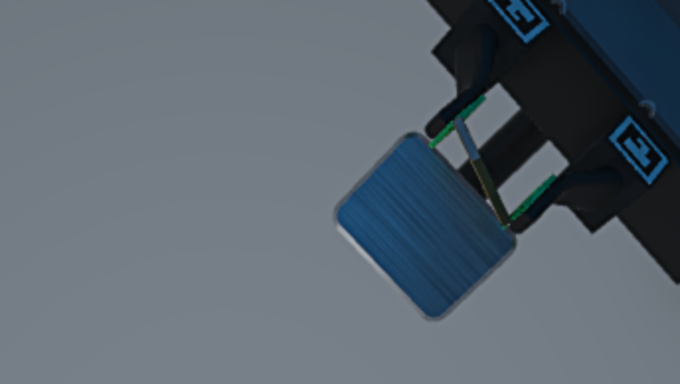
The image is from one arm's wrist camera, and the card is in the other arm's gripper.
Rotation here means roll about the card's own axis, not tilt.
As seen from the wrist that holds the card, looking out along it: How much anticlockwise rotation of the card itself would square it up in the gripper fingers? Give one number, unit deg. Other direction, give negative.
-15
